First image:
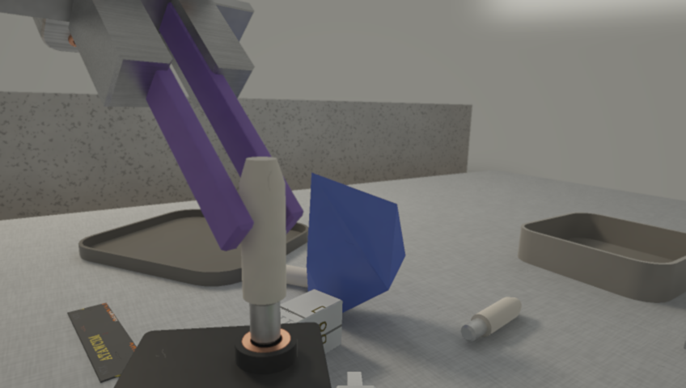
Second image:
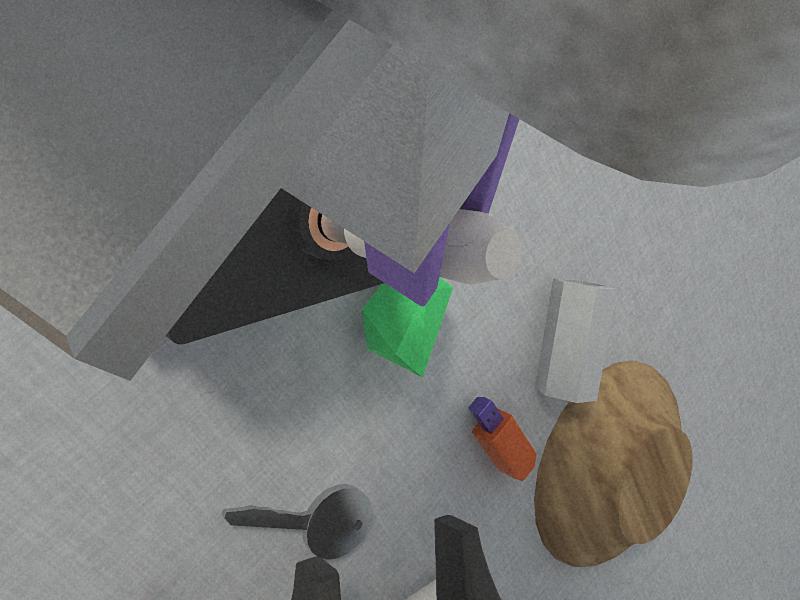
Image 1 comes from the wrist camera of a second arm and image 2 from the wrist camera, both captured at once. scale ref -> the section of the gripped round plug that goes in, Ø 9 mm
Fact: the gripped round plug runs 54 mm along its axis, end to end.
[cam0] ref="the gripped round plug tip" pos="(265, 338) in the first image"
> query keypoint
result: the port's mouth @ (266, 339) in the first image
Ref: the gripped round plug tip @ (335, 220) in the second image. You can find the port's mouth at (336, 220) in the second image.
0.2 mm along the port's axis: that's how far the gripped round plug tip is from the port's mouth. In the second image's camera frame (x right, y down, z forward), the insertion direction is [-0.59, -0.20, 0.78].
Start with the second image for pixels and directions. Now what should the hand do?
It's lined up and straight, so push it straight in.
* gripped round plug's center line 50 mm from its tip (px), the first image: (261, 172)
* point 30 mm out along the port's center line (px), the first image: (265, 243)
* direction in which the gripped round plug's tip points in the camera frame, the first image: [-0.02, 0.98, 0.20]
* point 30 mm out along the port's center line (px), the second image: (417, 236)
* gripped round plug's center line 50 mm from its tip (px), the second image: (487, 250)
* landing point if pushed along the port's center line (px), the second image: (335, 220)
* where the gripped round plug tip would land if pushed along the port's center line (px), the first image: (265, 339)
